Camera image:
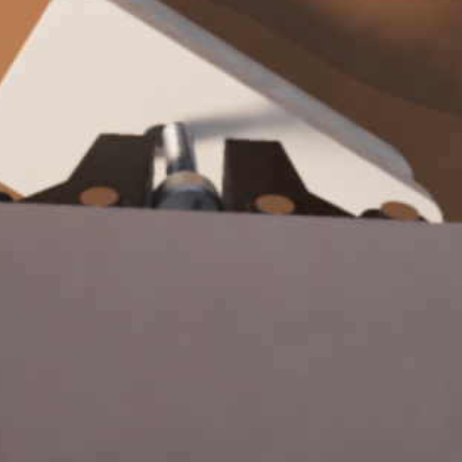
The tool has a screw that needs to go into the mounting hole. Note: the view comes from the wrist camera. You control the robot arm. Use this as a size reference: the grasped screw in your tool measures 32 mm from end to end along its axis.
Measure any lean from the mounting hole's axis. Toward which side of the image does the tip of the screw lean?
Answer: Left

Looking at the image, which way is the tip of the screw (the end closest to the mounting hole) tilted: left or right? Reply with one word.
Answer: left

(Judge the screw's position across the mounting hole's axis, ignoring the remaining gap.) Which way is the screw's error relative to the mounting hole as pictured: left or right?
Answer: Right

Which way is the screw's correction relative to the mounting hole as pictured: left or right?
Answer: Left

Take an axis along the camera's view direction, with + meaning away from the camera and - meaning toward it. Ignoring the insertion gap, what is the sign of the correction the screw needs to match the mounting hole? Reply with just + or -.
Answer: +

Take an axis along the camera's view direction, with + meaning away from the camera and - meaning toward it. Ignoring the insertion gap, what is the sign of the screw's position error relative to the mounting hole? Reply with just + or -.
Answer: -
